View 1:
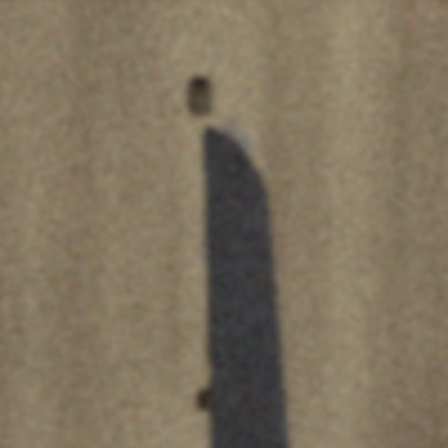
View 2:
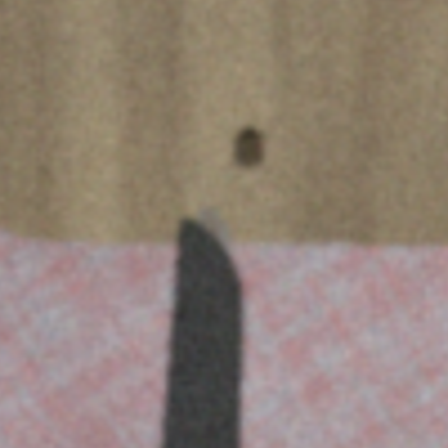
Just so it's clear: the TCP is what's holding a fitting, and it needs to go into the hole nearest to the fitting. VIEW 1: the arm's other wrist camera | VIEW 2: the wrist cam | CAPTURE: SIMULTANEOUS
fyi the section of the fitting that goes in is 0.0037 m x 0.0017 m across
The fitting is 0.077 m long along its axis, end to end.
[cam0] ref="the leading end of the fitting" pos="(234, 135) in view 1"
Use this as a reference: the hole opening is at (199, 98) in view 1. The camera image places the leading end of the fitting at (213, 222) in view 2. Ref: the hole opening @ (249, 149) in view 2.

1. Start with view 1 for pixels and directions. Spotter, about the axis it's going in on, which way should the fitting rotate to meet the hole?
Clockwise

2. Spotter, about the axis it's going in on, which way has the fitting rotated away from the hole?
Counterclockwise

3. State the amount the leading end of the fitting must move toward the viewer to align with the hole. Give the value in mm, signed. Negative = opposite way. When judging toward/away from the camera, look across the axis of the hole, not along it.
-2

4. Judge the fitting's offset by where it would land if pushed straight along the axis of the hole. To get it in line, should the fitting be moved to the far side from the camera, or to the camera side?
To the far side from the camera, 2 mm.

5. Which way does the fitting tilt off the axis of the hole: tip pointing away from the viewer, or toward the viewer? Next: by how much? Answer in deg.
away, 1 degree

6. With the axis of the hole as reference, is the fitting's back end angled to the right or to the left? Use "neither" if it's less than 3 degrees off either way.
neither

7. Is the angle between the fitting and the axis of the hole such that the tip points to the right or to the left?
left

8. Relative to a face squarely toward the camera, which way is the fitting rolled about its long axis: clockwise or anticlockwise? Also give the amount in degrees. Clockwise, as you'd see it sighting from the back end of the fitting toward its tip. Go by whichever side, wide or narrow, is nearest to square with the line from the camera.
Hard to tell from this view: probably between 15 degrees anticlockwise and 43 degrees anticlockwise. I'd look again from closer, or from another side.

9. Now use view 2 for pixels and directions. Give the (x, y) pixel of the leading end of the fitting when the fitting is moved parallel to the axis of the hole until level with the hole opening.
(213, 166)

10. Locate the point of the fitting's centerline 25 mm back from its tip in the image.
(203, 429)

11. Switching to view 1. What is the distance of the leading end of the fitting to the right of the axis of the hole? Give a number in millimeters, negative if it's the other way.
3

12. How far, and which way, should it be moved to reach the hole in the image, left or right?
3 mm left

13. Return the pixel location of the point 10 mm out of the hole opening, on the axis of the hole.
(196, 161)

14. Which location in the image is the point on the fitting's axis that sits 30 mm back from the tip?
(247, 370)

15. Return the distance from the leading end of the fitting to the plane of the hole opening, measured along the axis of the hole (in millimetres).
9 mm

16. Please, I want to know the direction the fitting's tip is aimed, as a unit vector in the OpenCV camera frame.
[-0.05, -0.35, 0.93]

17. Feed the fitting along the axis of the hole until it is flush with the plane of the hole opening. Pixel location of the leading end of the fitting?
(234, 80)
